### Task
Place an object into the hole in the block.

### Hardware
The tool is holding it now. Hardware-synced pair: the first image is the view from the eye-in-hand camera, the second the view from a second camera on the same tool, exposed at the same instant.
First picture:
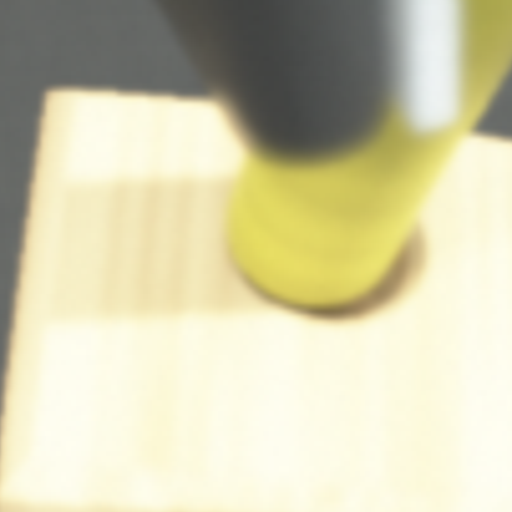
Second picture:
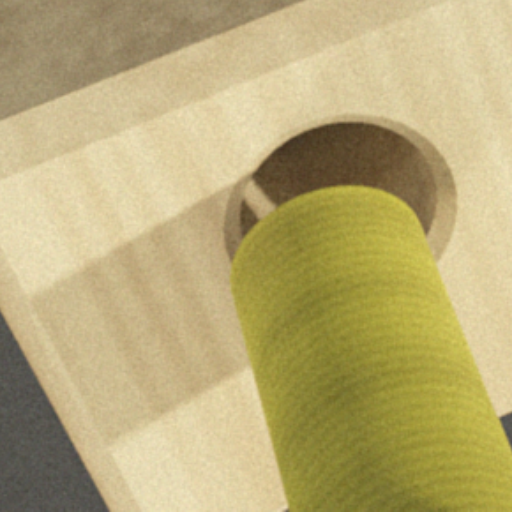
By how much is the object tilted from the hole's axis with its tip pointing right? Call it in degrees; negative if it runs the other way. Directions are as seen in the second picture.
-2

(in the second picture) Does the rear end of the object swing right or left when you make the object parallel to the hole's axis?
left

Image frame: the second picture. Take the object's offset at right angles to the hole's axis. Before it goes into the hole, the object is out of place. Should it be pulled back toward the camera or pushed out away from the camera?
Pulled back

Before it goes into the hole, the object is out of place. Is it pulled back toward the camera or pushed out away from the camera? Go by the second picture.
Pushed out

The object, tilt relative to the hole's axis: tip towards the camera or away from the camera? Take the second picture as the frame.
towards

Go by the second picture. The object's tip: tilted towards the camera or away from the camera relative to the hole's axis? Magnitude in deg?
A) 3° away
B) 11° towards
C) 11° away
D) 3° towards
B

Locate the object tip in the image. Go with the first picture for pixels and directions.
(311, 225)

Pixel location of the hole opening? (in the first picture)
(328, 241)

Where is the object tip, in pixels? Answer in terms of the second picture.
(328, 262)

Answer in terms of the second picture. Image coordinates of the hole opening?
(342, 218)

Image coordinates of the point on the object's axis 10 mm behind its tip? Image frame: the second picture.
(380, 420)

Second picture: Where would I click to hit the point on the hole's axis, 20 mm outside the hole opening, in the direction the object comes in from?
(423, 491)

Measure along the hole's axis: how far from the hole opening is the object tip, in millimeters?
2.1 mm

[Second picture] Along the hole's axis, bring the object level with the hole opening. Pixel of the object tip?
(321, 238)

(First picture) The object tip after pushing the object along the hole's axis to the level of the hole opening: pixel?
(304, 247)

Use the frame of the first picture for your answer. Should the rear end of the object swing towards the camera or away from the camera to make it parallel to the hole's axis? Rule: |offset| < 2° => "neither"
away

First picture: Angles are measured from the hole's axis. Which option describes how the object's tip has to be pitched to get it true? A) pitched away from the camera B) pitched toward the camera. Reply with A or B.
B
